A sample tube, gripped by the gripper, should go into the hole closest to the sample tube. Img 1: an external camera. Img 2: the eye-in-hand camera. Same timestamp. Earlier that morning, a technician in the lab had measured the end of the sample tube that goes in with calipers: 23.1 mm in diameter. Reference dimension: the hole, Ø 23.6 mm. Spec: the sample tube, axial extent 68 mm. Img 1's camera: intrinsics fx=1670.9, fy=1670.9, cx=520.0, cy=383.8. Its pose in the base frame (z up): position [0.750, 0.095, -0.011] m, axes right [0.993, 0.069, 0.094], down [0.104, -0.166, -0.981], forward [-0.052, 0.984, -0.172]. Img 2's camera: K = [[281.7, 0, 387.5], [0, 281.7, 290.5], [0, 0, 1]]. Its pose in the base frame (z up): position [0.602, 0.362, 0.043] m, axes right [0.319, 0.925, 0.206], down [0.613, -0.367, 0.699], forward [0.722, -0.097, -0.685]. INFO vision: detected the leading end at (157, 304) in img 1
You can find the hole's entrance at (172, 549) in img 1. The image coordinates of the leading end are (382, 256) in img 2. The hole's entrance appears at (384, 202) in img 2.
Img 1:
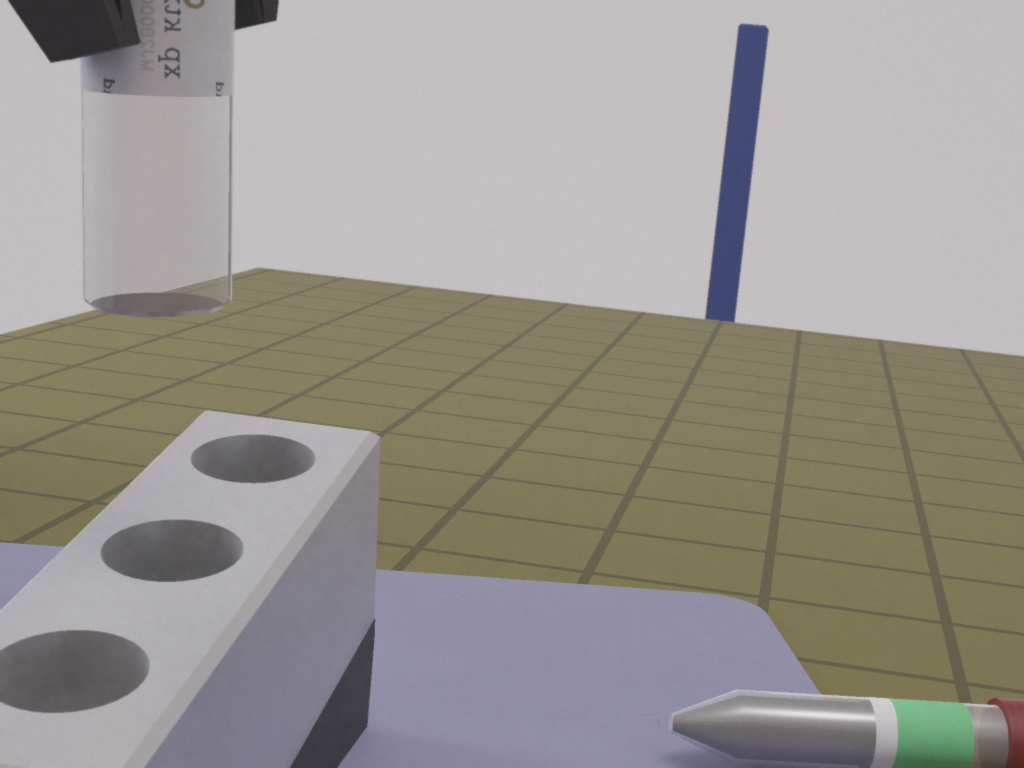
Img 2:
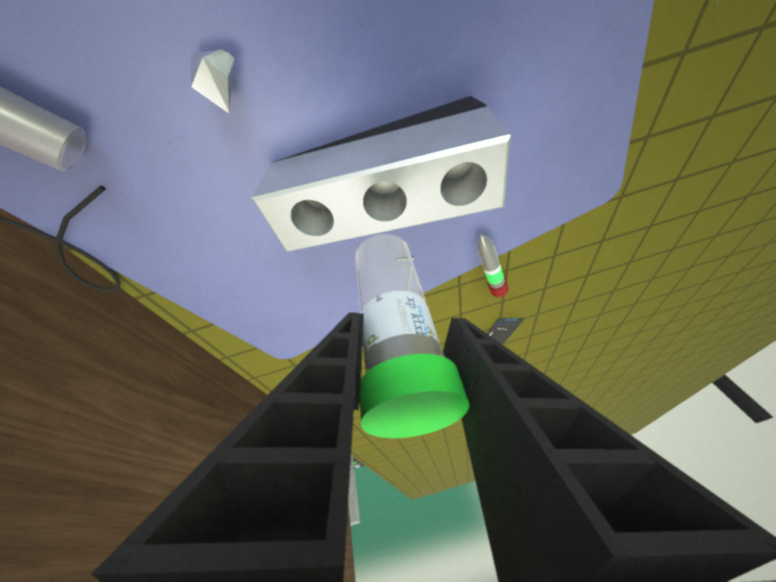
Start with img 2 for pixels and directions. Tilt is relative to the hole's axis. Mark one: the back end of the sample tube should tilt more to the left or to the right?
left
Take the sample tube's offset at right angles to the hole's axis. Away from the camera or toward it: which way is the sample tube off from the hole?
toward
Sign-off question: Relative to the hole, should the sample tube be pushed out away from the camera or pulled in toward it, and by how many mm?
Out away from the camera, 0.9 mm
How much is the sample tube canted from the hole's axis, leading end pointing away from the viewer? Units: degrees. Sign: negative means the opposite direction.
4
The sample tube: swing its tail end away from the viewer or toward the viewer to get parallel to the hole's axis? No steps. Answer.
away
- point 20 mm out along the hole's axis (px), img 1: (171, 439)
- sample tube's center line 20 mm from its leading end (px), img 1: (157, 177)
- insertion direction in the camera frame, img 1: [-0.06, 0.93, 0.35]
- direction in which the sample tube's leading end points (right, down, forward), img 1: [-0.05, 0.97, 0.23]
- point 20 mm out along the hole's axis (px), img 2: (385, 225)
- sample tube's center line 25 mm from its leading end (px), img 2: (391, 298)
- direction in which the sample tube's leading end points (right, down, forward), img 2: [-0.14, -0.69, 0.71]
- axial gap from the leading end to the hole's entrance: 43.7 mm
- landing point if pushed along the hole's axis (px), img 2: (381, 201)
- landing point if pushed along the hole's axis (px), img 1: (161, 552)
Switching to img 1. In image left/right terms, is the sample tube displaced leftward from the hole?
Yes
